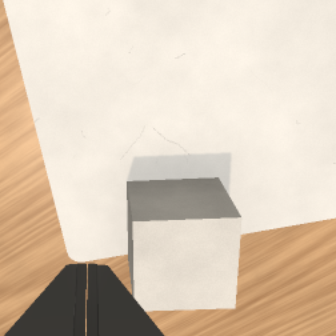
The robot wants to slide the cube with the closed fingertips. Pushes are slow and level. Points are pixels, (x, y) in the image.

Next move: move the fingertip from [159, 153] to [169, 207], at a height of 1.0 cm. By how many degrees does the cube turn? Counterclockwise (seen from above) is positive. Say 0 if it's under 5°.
0
